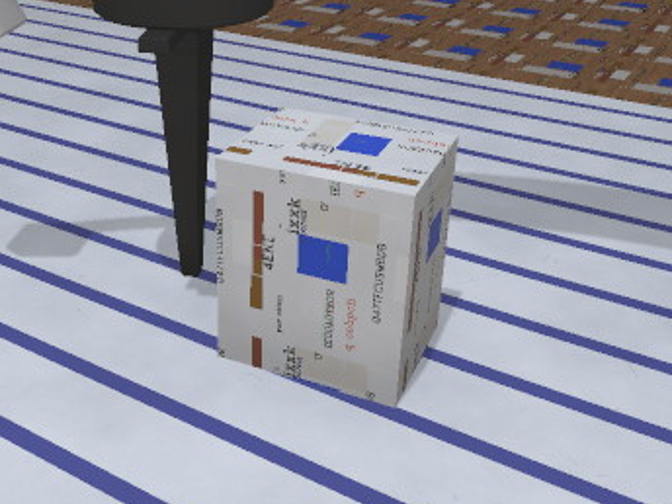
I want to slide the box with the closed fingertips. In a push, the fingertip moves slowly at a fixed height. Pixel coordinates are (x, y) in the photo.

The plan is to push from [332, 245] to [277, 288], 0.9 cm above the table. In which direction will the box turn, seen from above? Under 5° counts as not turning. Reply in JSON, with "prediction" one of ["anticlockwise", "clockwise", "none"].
{"prediction": "anticlockwise"}
